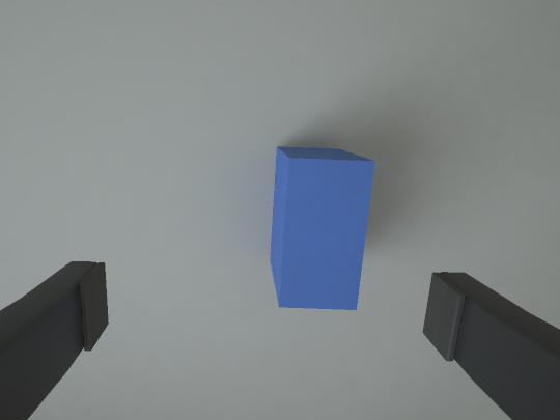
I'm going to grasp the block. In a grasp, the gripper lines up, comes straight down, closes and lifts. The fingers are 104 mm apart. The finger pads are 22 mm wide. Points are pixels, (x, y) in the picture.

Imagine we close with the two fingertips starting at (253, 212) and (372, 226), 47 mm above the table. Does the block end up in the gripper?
Yes.
